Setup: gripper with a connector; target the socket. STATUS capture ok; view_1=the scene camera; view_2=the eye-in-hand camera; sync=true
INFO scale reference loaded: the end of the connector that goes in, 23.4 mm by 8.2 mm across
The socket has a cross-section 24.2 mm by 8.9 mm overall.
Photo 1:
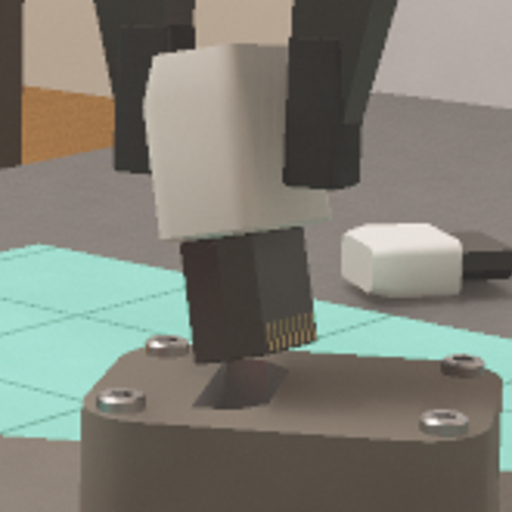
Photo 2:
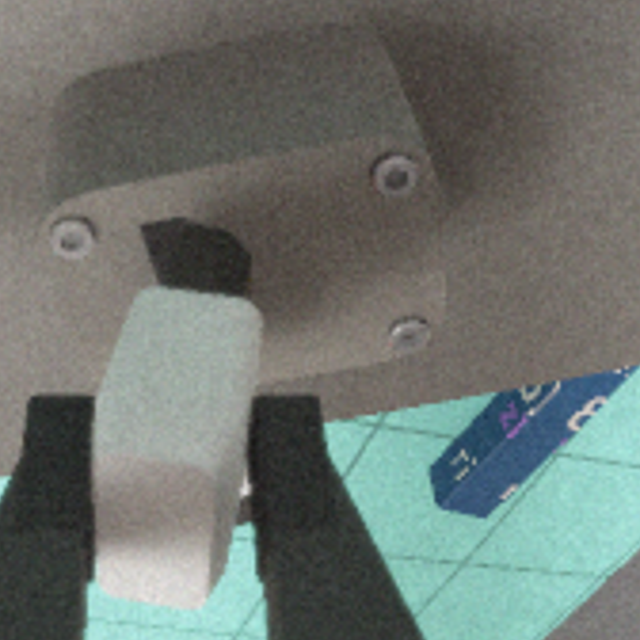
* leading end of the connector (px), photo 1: [263, 352]
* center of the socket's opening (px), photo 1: [244, 384]
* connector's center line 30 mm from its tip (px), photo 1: [233, 115]
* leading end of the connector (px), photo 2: [215, 306]
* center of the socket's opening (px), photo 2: [196, 289]
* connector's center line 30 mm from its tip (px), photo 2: [169, 476]
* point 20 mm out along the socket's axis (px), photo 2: [204, 407]
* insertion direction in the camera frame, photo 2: [-0.02, -0.73, 0.68]
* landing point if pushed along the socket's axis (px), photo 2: [213, 284]
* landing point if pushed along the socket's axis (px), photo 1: [262, 384]

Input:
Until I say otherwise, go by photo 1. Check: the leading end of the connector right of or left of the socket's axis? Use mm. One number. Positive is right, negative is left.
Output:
2.3

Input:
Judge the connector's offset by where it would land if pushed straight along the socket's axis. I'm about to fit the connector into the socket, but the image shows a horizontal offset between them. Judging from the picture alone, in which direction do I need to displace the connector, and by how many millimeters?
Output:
Left, 2.3 mm.

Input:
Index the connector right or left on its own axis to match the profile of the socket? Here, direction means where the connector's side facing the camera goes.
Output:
right

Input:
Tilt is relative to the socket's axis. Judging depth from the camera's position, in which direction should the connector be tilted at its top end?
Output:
Toward the camera's position

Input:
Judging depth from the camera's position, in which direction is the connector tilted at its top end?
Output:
Away from the camera's position

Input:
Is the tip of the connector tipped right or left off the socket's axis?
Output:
right

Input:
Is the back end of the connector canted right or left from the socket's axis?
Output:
left

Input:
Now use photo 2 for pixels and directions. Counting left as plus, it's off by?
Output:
-2.2 mm

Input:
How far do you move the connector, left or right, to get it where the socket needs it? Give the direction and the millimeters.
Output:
2.2 mm left
